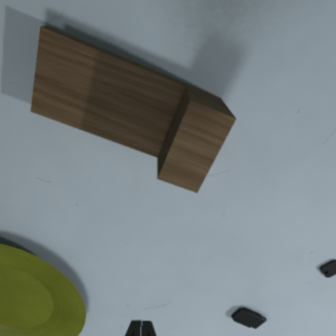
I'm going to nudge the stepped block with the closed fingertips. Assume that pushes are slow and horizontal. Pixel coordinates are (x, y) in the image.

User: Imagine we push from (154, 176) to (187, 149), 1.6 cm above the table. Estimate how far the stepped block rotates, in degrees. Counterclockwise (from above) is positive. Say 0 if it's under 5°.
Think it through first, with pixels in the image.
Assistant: In the image, it goes mostly right.
The center of mass is at (148, 116).
The push's line passes below the center of mass.
Pushing right, below the center of mass, turns it counterclockwise.
Answer: 18
